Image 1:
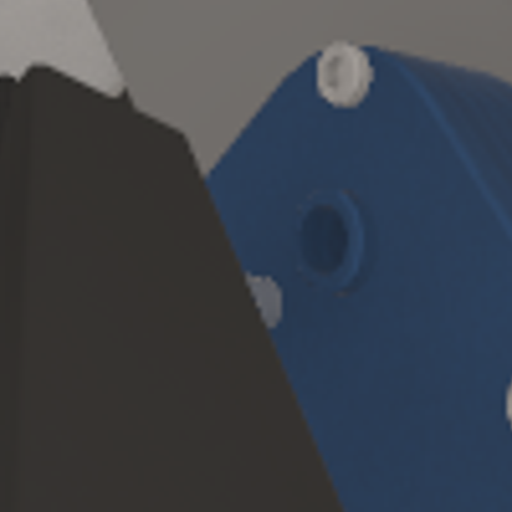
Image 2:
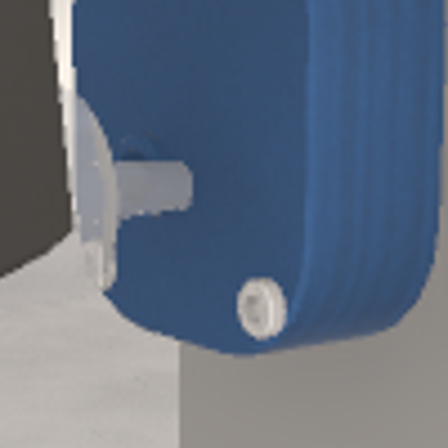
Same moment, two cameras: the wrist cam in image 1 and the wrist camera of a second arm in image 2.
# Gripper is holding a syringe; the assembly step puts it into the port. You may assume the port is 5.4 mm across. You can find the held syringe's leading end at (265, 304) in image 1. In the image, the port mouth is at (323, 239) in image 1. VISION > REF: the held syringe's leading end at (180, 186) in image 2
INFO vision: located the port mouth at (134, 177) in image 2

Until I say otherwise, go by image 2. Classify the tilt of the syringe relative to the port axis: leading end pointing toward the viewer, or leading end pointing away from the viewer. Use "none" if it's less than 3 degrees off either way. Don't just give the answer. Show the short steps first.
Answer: Leading end at (180, 186)
10 mm back along its center line: (84, 193)
If it were straight, that would be at (84, 193)
The difference has a component of 0.0 px away from the viewer
At about 6.17 px/mm, that's 0.0 / 6.17 = 0.0 mm
Its back end leans asin(0.0 / 10) = 0° that way
Answer: none
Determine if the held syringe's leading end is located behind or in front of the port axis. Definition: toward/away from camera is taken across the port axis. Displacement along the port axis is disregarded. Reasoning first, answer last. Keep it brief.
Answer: Image 2: leading end at (180, 186), port at (134, 177)
Image 1: leading end at (265, 304), port at (323, 239)
Let g be the gap along the axis, d the offset away from image 2's camera, and s the offset downward in image 2
s ≈ 1.0 mm
In image 2 it looks -4.1 mm out along the axis: 0.84 g + 0.55 d = -4.1
In image 1 it looks 4.2 mm out along the axis: 0.71 g - 0.42 d + 0.56 s = 4.2
Solving: g = 0.4 mm, d = -8.0 mm
Answer: In front
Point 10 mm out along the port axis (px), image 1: (231, 224)
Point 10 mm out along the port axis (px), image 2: (39, 184)
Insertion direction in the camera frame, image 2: [0.78, -0.13, 0.62]
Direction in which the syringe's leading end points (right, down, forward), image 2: [0.78, -0.13, 0.62]
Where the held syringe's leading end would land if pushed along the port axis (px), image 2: (184, 185)
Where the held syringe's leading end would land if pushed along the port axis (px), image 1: (269, 305)
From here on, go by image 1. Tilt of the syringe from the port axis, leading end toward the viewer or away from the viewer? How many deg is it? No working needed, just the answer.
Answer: 0 degrees
